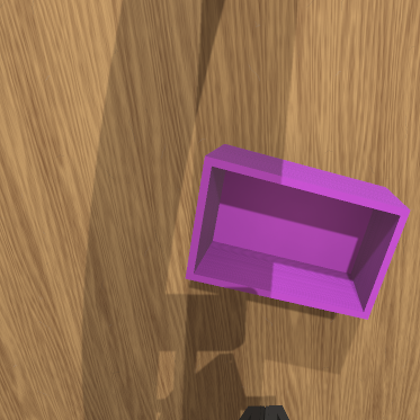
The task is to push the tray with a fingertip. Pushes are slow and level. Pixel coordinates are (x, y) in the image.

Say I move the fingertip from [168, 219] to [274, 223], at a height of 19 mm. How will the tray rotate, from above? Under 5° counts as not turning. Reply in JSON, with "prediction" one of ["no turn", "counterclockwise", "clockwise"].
{"prediction": "no turn"}
